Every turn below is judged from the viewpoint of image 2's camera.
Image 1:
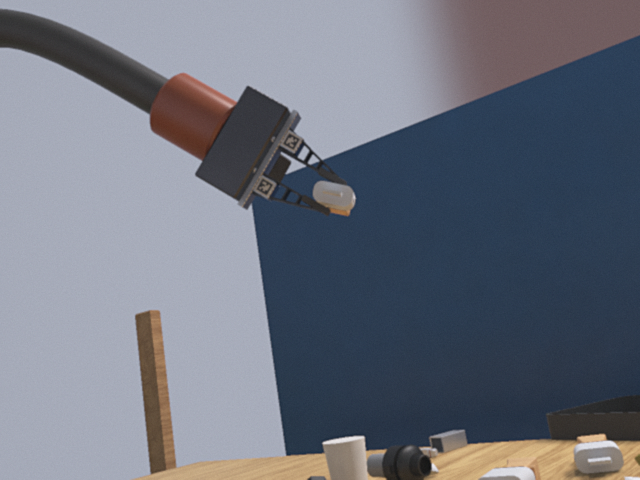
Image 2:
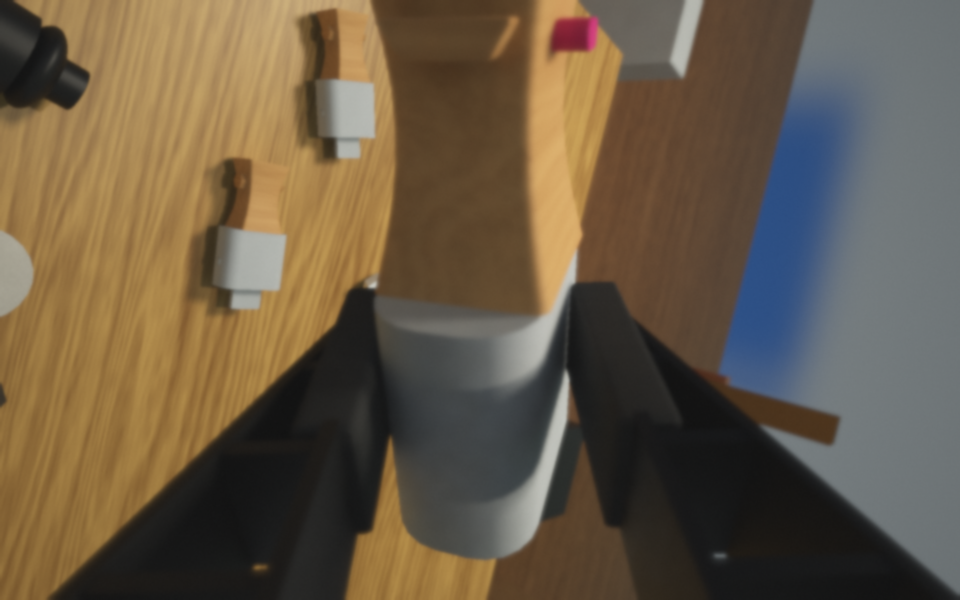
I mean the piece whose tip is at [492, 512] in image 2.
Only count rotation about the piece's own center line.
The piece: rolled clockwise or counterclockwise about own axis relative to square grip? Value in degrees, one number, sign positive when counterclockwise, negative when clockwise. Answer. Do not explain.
-18

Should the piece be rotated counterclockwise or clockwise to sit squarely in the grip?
counterclockwise
